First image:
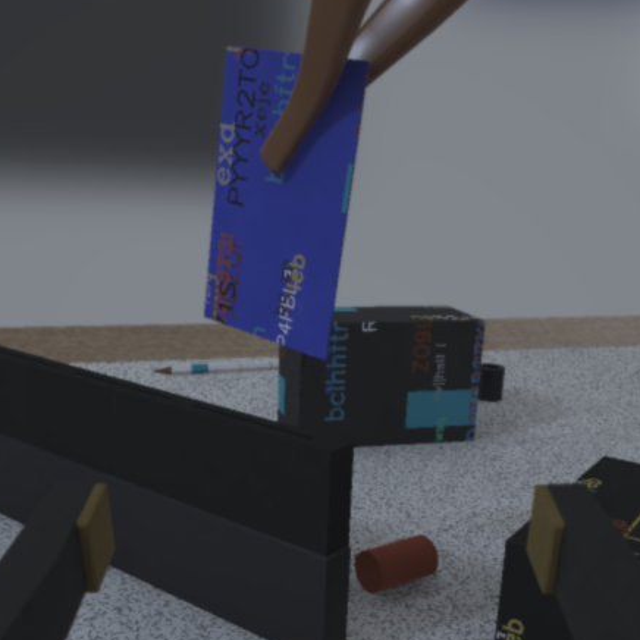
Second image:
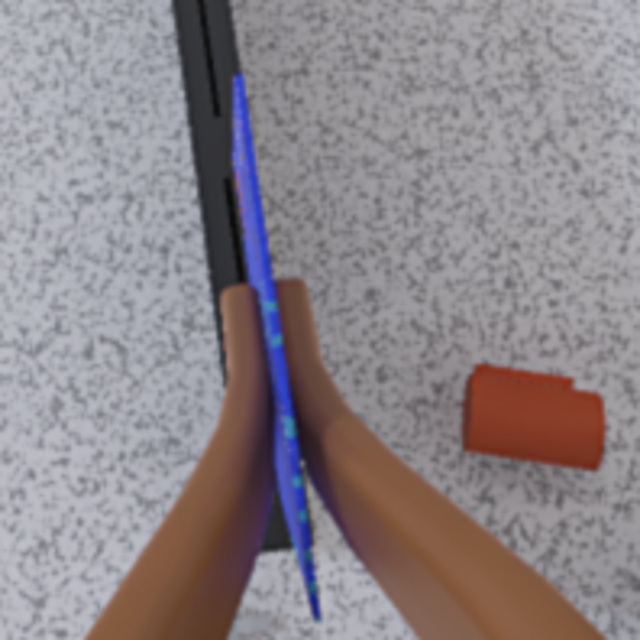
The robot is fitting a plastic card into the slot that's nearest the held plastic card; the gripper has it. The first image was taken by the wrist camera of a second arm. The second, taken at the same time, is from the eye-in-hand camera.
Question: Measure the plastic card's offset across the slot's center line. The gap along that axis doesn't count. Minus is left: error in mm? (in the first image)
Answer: 3.6 mm
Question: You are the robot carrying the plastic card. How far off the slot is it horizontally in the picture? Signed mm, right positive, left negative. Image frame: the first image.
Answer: +3.6 mm
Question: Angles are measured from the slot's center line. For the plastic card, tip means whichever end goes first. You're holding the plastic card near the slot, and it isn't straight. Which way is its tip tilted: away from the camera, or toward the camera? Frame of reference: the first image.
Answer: away
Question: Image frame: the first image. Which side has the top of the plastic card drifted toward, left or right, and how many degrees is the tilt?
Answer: Right, 5°
